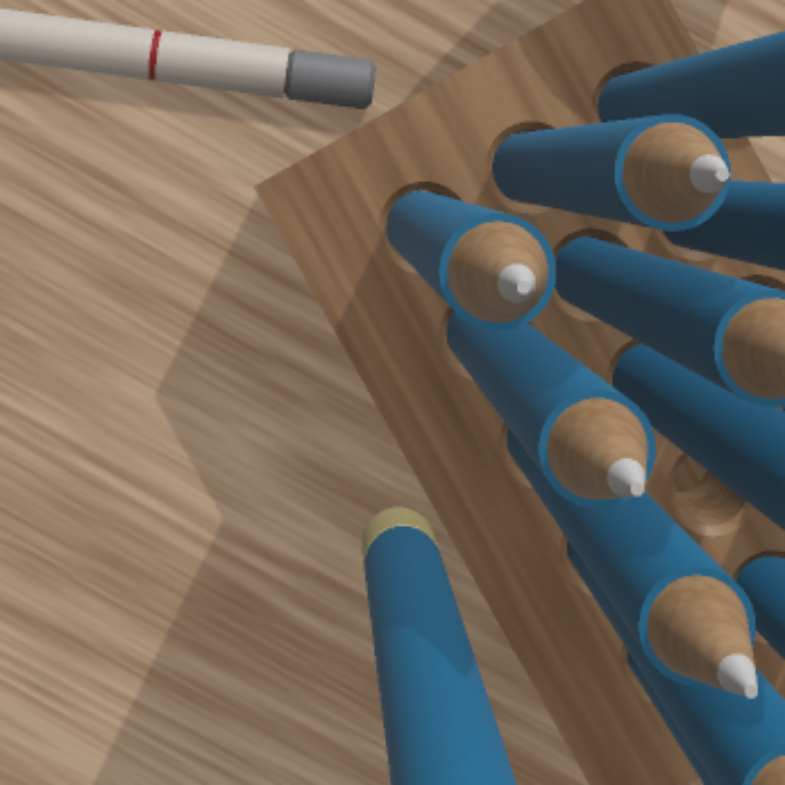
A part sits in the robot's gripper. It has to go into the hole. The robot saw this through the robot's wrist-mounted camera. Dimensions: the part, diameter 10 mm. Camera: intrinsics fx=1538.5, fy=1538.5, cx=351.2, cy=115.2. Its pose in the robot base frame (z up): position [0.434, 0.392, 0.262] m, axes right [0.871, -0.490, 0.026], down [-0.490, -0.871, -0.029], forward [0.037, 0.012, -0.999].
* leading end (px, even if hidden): (397, 542)
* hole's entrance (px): (712, 489)
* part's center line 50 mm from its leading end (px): (423, 655)
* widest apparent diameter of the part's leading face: 59 px
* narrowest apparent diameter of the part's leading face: 58 px
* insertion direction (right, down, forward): [-0.03, 0.03, 1.00]
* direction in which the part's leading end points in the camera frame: [-0.02, 0.04, 1.00]
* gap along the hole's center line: 4.5 mm
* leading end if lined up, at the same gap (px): (721, 496)
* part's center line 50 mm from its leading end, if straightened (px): (425, 662)
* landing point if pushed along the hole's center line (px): (396, 534)
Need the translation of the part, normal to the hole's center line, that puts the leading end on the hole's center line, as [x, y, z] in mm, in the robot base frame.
[41.7, -16.6, 0.0]
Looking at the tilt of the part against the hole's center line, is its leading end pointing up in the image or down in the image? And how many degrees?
down, 1°
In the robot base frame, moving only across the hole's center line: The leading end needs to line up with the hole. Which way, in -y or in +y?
-y
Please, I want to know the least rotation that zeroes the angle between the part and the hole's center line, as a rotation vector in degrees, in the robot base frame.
[1, 0, 0]
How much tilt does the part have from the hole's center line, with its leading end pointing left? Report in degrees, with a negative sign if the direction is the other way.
0
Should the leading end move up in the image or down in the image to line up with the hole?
up
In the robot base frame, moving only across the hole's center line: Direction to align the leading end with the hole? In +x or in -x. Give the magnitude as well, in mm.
+x, 41.7 mm
